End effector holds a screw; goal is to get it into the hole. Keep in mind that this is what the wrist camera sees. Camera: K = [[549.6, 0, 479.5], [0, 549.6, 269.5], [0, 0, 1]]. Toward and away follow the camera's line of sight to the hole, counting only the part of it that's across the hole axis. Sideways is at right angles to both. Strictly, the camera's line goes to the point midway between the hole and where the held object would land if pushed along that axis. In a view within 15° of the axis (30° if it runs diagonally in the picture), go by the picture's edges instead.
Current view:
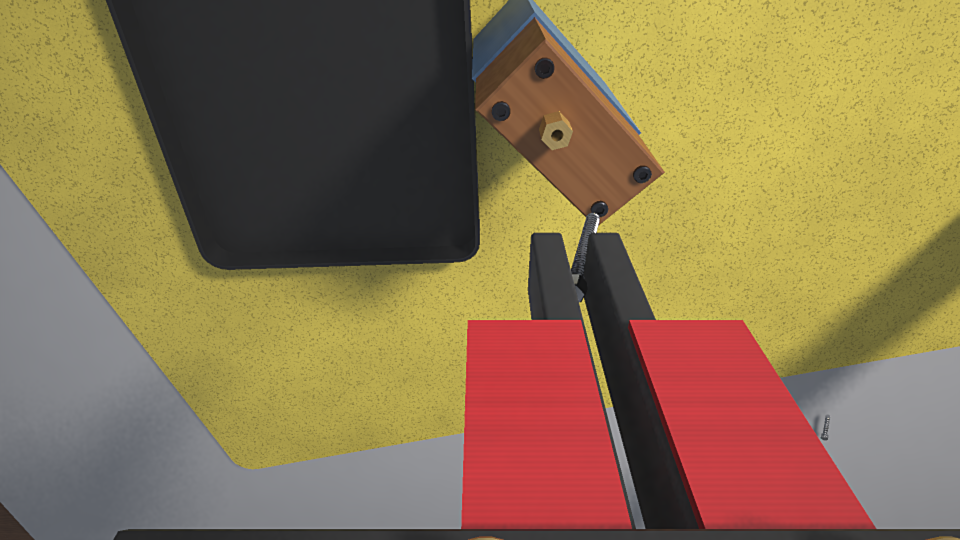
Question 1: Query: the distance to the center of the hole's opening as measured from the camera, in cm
16.8 cm
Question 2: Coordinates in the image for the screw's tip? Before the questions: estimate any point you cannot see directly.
(593, 218)
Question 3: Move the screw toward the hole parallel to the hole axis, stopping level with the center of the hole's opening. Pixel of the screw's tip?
(562, 135)
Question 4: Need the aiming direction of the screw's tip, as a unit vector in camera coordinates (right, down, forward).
[0.31, -0.64, 0.71]
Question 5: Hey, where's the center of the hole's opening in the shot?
(557, 135)
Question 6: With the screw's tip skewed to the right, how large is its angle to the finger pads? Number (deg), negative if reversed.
18
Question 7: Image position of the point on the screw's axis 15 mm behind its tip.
(580, 261)
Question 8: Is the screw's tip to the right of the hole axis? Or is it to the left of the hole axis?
Right
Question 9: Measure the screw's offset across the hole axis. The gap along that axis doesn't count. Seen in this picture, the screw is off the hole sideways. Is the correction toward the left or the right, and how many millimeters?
Toward the left, 1.5 mm
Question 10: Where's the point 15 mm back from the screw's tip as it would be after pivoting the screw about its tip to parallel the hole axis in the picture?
(606, 254)
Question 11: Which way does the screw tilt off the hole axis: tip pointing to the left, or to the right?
Right
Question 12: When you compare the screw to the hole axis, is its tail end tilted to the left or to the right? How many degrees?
20° left
